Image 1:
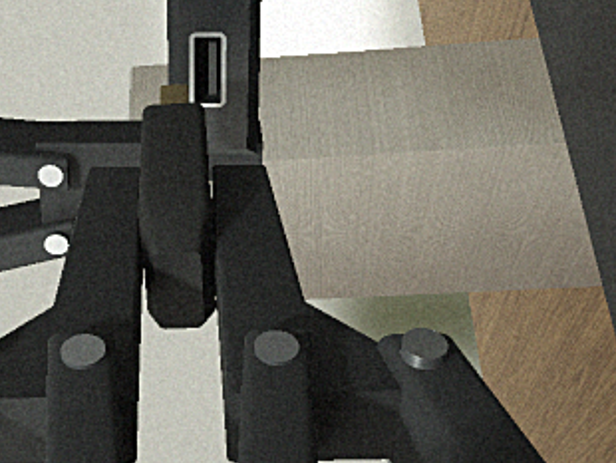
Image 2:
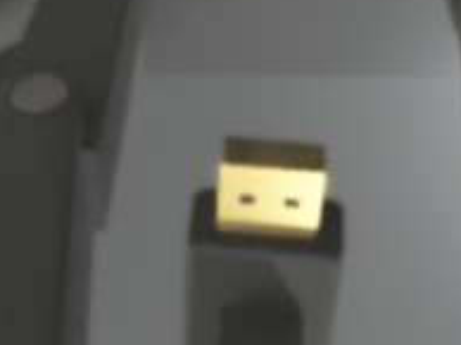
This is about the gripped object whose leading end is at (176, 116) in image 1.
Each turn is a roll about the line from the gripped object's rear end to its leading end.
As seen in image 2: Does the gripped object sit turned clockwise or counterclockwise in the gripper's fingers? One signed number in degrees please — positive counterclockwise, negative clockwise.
-2.5
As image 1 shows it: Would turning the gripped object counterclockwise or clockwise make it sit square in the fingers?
Clockwise
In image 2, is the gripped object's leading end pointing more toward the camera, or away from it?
Toward
